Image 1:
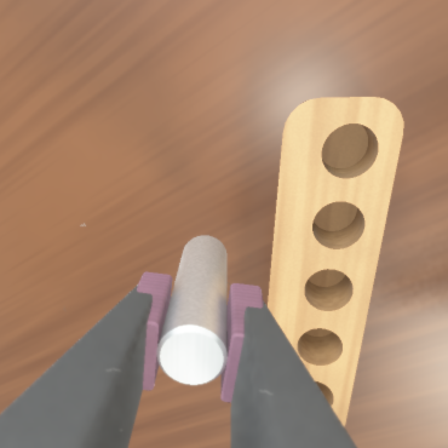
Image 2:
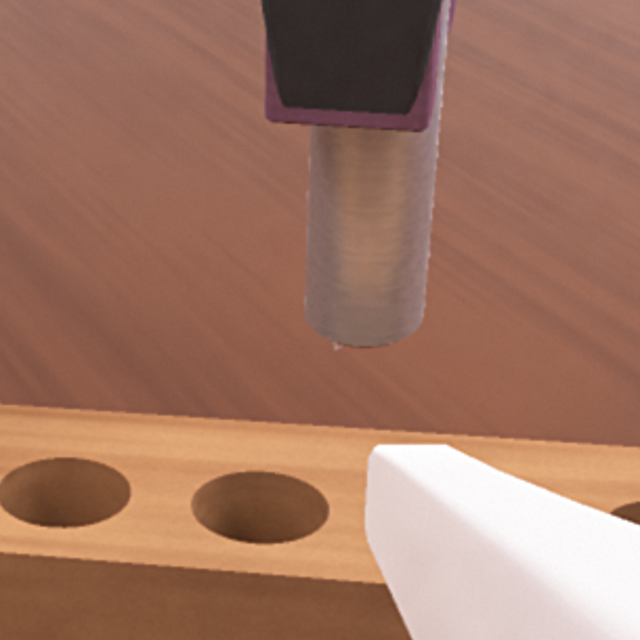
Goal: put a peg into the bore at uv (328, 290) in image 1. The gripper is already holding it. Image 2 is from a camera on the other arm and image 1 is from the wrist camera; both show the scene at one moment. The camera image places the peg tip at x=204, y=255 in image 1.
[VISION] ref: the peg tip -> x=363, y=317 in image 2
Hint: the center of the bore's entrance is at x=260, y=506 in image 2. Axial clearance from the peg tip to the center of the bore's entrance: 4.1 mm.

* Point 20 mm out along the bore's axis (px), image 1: x=331, y=316
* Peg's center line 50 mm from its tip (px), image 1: x=195, y=329
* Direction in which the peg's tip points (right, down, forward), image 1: [0.12, -0.43, 0.89]
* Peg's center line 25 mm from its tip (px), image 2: x=372, y=149
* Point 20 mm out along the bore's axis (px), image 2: x=268, y=349
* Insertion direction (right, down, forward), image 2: [0.02, 0.85, 0.53]
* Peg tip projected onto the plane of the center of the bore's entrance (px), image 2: x=360, y=345
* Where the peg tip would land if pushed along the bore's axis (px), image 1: x=207, y=252
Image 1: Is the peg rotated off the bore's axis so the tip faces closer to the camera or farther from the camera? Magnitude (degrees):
Closer, 0.5°
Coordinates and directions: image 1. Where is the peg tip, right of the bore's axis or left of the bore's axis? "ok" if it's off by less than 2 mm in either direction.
Left
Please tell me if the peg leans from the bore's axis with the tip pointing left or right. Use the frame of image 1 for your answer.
Left
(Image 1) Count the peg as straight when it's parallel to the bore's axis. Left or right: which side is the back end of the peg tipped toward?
Right
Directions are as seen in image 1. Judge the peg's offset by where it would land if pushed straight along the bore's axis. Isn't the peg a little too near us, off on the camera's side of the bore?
Yes
